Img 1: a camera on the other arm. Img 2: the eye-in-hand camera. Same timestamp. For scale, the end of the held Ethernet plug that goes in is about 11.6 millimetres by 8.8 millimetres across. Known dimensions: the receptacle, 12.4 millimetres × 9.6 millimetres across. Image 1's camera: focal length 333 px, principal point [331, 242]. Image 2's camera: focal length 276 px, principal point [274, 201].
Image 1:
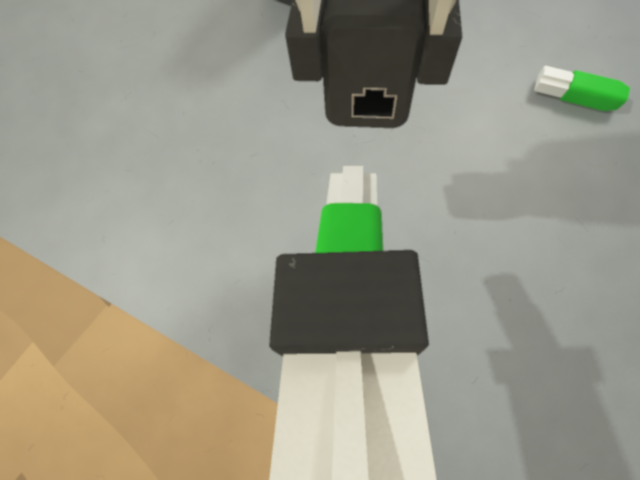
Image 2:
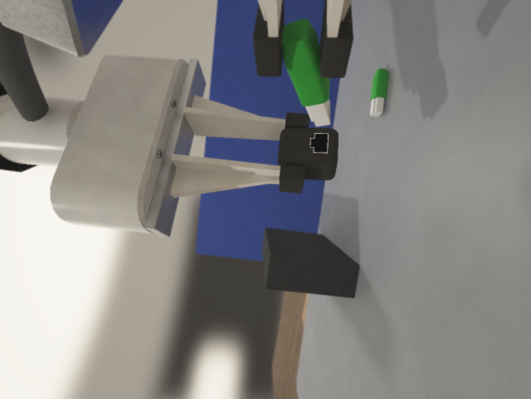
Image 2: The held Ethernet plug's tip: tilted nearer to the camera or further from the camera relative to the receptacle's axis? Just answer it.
nearer

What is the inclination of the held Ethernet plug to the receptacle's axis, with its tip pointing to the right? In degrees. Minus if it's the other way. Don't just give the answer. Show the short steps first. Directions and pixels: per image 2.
Tip at [323, 115]
30 mm back along its center line: [306, 64]
If it were straight, that would be at [326, 64]
The difference has a component of 20.5 px to the left
At about 2.71 px/mm, that's 20.5 / 2.71 = 7.6 mm
Its tail end leans asin(7.6 / 30) = 15° that way, so its tip points to the right
So: 15

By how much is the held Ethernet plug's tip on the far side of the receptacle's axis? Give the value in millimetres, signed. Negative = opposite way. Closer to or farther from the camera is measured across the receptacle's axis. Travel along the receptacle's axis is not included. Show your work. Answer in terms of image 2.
Image 2: tip at [323, 115], receptacle at [320, 143]
Image 1: tip at [353, 183], receptacle at [373, 106]
Let g be the gap along the axis, d the offset away from image 2's camera, and s the offset to the right in image 2
s ≈ 0.4 mm
In image 2 it looks 12.5 mm out along the axis: 0.53 g + 0.85 d = 12.5
In image 1 it looks -4.2 mm across the axis (right is positive): 1.0 d - 0.03 s = -4.2
Solving: g = 30.3 mm, d = -4.2 mm
So: -4.2
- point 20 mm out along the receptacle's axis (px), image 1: [370, 154]
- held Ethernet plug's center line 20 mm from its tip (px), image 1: [350, 236]
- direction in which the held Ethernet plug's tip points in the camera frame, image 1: [0.08, -0.71, 0.70]
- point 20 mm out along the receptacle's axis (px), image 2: [322, 121]
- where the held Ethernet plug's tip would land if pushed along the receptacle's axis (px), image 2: [321, 149]
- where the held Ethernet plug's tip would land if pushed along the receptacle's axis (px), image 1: [359, 107]

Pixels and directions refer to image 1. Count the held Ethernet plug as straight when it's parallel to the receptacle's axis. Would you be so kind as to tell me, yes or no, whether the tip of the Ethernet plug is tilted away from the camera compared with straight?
Yes

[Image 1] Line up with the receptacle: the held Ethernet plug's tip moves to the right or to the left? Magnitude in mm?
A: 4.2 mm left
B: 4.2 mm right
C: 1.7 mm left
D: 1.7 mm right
B

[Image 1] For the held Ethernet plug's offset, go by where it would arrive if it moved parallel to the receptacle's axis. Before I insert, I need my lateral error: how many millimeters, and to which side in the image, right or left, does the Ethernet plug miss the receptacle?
4.2 mm, left

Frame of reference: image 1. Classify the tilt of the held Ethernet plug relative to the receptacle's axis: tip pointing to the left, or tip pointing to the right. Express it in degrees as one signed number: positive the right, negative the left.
-1
